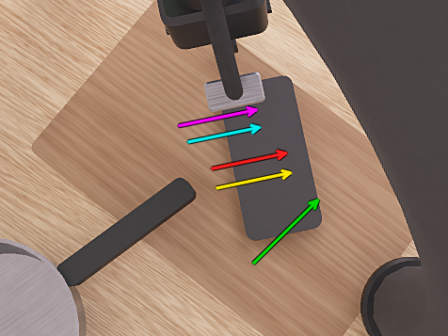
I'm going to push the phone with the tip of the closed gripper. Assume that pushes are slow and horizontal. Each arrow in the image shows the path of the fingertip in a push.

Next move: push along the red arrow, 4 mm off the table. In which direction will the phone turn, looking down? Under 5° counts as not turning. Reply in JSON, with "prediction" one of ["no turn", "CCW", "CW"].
{"prediction": "no turn"}

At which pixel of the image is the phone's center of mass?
(269, 156)

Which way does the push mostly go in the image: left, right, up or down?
right

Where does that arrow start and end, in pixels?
From (212, 168) to (285, 153)
